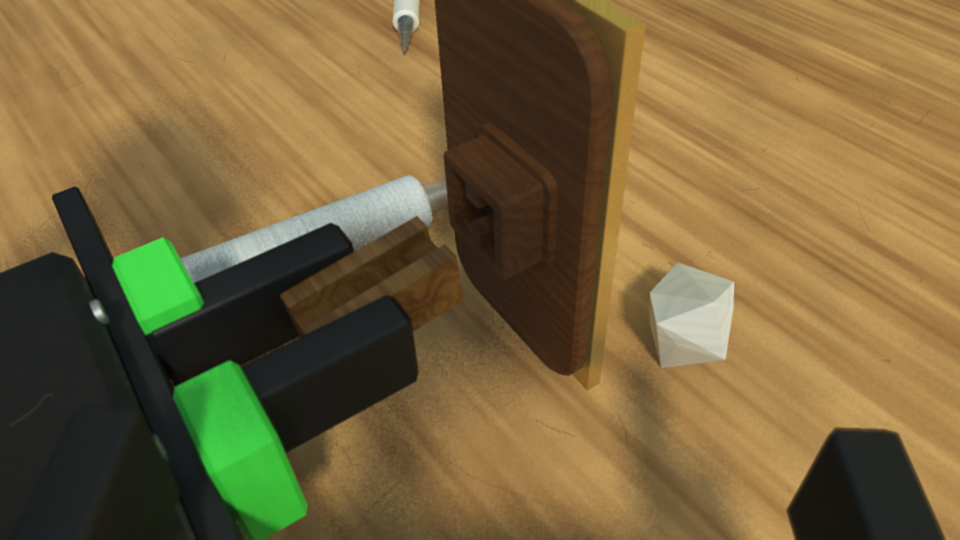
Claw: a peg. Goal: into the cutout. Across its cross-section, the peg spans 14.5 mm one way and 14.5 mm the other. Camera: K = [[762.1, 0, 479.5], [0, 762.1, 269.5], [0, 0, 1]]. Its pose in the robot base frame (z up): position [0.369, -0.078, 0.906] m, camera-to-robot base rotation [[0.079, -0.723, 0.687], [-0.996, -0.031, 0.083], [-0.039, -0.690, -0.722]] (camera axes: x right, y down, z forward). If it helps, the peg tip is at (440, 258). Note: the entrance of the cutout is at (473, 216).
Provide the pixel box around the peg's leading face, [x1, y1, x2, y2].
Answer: [417, 219, 463, 295]
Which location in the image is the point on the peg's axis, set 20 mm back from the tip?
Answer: (359, 307)
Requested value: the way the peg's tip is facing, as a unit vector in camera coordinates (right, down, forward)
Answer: [0.80, -0.50, 0.32]
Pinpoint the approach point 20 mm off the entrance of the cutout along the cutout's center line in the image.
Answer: (390, 256)
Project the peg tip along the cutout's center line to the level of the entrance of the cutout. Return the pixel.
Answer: (478, 239)
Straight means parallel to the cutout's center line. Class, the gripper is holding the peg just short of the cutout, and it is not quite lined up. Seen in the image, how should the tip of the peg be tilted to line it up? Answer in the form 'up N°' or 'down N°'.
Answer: down 4.9°
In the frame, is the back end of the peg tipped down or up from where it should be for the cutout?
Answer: down
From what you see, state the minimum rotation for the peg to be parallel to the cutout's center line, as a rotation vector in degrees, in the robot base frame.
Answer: [4, 3, -2]
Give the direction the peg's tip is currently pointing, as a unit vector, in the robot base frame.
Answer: [0.65, -0.76, 0.08]
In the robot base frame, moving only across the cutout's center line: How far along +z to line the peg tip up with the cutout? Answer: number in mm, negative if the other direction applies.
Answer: 5
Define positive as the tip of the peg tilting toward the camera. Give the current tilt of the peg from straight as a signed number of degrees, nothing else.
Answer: 2.0
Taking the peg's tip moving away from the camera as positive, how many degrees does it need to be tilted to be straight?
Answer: 2.0°
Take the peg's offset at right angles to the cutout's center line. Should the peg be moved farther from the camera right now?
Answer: No
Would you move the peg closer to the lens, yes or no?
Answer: Yes
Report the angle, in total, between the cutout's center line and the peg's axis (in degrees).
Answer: 5.3°
